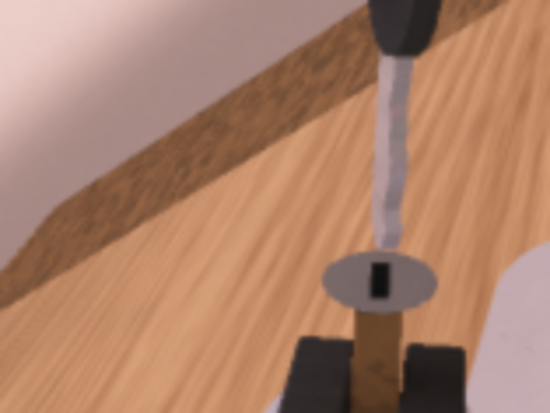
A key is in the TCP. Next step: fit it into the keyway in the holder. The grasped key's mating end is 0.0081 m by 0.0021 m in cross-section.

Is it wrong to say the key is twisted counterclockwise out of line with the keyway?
No

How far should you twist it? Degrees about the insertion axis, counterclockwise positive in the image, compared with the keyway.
-14

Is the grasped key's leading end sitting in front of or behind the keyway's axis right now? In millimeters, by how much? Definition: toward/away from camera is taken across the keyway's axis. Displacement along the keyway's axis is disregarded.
In front, 2.8 mm

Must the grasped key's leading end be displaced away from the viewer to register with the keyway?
Yes

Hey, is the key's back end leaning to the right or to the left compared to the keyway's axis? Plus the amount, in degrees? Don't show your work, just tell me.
Right, 1 degree

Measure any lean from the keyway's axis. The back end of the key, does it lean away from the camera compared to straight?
Yes

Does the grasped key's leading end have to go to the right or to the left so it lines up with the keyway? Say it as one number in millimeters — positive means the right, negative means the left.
-0.5
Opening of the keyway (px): [380, 280]
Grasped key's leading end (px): [385, 246]
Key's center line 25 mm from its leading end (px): [397, 38]
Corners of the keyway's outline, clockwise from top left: [371, 262], [390, 263], [389, 300], [369, 299]
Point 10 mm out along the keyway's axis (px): [383, 208]
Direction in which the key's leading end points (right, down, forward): [-0.06, 0.98, 0.20]
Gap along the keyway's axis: 6.4 mm
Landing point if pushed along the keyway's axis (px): [383, 293]
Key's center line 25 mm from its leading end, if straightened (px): [393, 48]
